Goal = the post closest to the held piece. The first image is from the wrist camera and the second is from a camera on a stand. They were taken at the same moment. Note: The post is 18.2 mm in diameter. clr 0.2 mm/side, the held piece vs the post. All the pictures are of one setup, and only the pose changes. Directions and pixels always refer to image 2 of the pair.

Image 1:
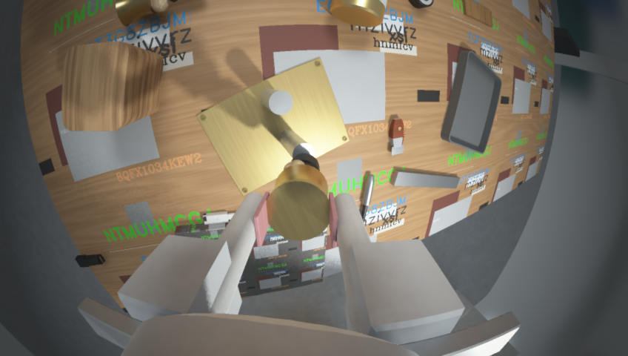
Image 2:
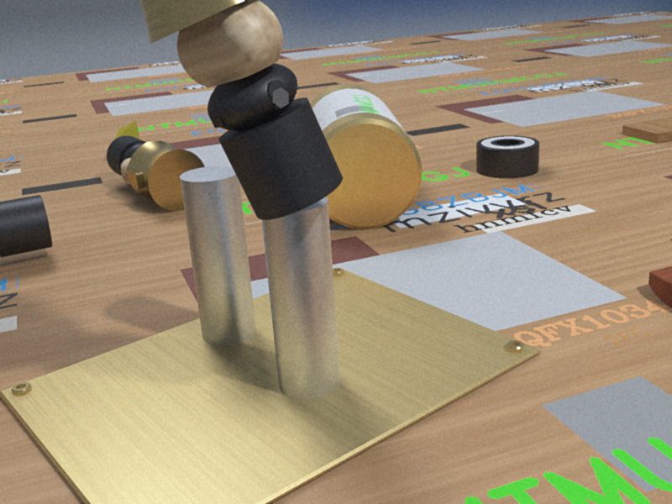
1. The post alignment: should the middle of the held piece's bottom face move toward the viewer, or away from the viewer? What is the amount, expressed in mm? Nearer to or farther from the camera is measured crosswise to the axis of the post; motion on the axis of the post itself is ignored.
10 mm away
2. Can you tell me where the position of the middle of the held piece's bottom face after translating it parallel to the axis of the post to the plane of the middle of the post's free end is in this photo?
(301, 212)

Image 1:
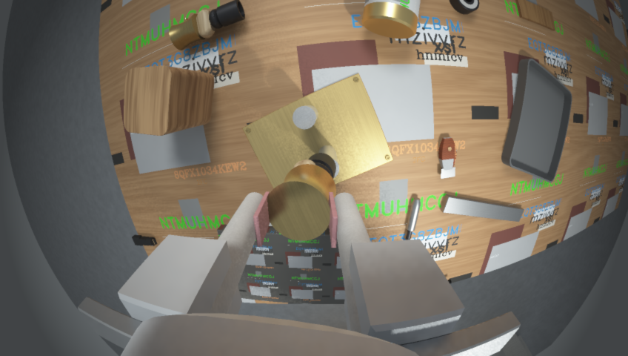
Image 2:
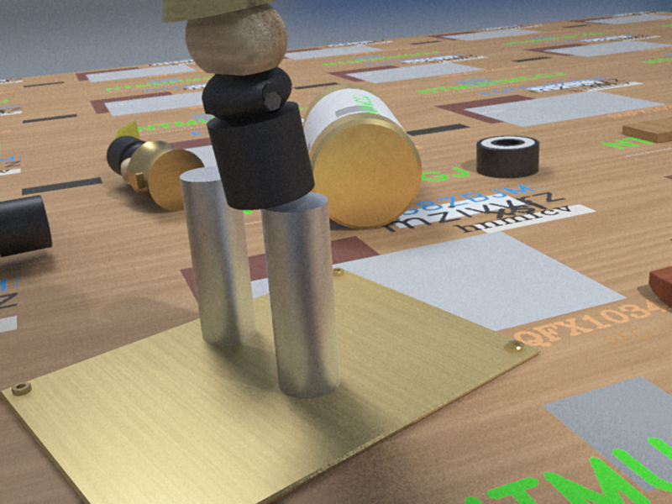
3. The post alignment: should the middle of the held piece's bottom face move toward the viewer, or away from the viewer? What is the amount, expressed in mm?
1 mm toward
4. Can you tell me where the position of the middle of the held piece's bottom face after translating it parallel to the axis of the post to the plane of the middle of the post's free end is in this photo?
(272, 202)

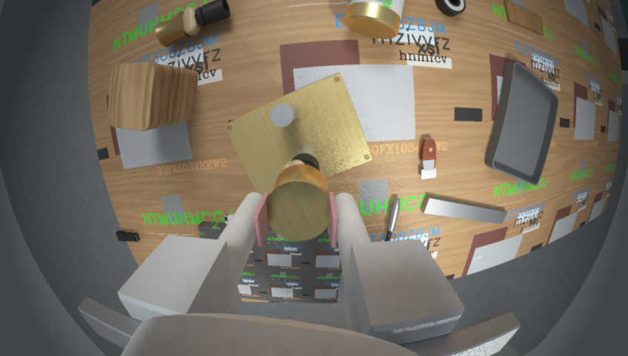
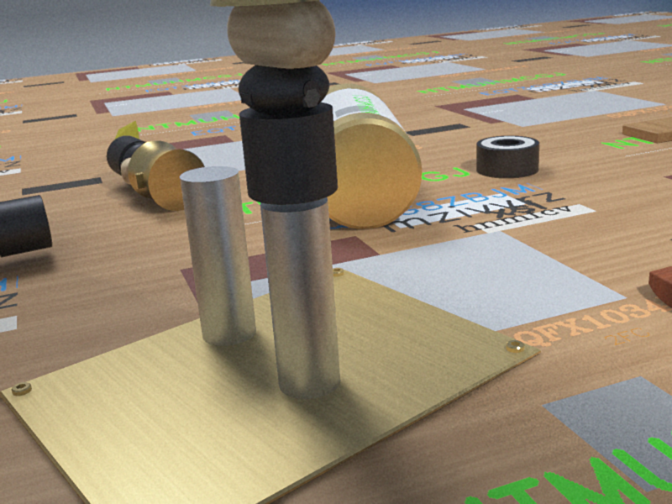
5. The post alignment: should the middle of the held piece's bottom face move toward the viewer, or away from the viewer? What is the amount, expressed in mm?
0 mm
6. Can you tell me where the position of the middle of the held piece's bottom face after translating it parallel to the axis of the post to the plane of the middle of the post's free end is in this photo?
(293, 201)

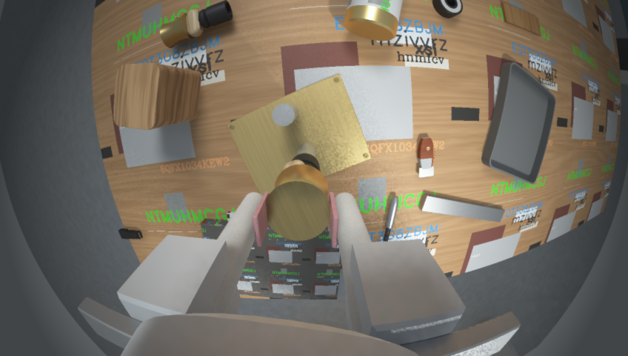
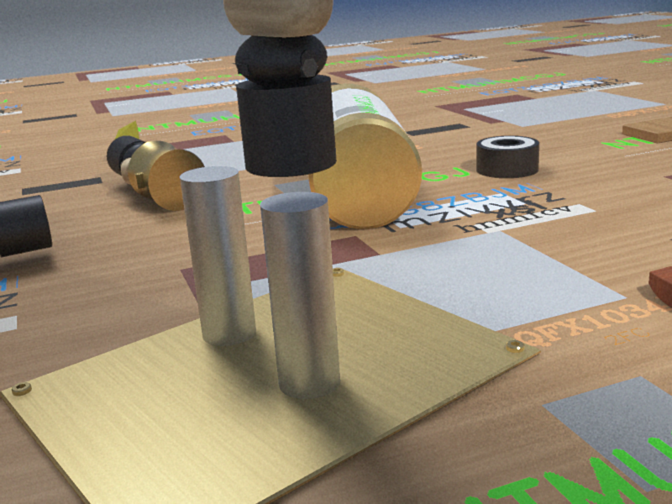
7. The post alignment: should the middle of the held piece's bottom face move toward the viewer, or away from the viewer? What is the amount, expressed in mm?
0 mm
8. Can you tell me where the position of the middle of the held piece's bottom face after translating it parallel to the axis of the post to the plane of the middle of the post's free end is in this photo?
(294, 201)
